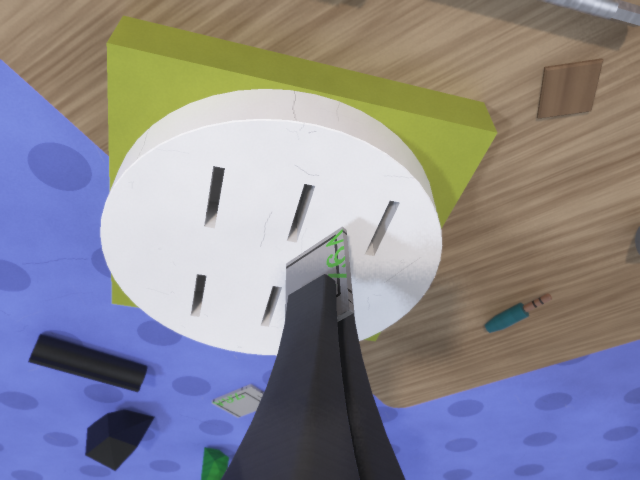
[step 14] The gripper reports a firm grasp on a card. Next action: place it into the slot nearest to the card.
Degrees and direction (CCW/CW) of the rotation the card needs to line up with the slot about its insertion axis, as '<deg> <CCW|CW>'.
33 CCW

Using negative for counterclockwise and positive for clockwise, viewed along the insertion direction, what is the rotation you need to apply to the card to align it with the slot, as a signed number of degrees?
-33°

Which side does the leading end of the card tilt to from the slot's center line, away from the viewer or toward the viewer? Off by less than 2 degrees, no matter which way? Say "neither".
neither

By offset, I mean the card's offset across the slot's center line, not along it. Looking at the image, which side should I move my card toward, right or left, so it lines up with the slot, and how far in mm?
Left, 4.8 mm

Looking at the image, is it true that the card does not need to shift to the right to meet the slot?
Yes

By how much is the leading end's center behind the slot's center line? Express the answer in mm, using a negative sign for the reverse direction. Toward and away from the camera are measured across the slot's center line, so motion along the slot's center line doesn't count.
5.2

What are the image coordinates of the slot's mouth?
[300, 214]

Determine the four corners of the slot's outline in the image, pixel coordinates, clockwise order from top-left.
[304, 183], [315, 185], [296, 242], [286, 240]

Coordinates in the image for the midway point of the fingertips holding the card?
[319, 292]

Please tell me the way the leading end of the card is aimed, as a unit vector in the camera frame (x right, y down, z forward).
[-0.03, -0.71, 0.71]

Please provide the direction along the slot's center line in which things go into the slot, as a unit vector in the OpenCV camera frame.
[-0.01, -0.71, 0.71]

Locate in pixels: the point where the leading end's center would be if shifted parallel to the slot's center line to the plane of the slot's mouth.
[315, 226]

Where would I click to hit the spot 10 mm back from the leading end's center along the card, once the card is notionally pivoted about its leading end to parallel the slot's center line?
[315, 270]
